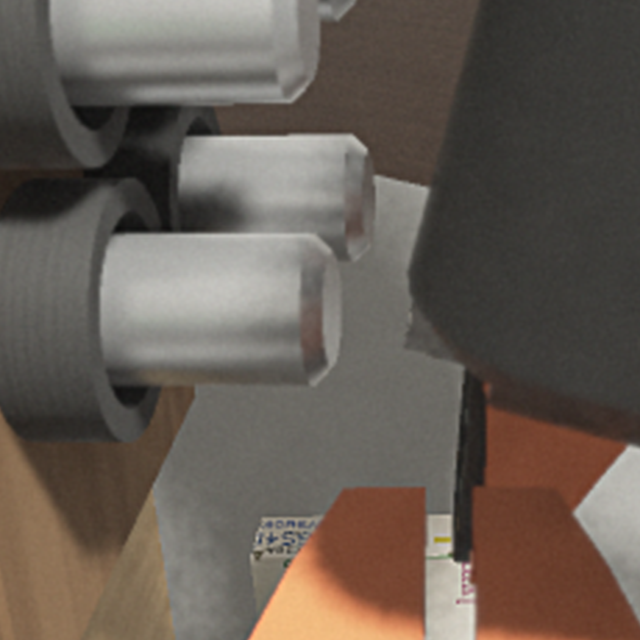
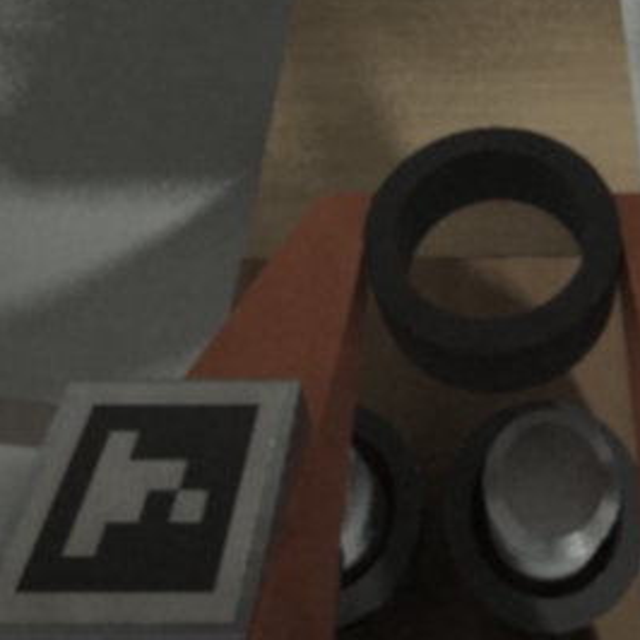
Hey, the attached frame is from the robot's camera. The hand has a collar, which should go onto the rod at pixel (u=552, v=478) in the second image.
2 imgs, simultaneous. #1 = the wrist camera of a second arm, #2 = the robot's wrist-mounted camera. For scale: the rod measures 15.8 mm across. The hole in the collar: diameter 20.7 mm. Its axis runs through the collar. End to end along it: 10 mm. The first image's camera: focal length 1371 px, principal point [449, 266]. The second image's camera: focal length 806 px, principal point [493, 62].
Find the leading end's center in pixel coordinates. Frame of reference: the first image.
[461, 437]

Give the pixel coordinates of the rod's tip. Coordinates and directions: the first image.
[332, 309]

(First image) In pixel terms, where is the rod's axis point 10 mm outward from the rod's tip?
[428, 309]

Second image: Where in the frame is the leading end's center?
[496, 275]

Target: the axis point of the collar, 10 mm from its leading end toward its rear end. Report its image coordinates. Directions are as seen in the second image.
[490, 229]

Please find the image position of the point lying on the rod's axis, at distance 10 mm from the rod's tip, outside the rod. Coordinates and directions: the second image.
[556, 460]

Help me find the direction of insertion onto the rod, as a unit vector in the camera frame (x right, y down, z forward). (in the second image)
[0.02, 0.60, 0.80]

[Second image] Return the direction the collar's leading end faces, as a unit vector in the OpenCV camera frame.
[0.07, 0.69, 0.72]

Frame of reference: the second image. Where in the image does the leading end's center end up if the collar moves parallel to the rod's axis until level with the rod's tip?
[498, 313]

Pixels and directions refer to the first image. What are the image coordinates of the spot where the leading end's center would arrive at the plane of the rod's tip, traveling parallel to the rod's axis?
[352, 436]

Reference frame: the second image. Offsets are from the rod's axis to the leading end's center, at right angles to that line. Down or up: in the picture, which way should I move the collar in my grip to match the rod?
down

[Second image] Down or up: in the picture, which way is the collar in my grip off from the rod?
up

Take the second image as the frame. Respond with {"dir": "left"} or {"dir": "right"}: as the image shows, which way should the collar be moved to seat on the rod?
{"dir": "right"}

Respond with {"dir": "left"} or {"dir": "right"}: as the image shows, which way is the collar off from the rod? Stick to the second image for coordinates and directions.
{"dir": "left"}

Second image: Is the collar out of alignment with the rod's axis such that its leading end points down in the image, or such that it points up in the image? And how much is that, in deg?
7° down

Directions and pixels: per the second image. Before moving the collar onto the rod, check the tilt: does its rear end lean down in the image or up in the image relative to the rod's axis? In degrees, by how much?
7° up

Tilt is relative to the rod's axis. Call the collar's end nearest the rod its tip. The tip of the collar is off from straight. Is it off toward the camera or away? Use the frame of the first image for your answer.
toward

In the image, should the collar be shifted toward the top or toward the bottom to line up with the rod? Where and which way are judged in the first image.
Toward the top

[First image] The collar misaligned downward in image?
Yes
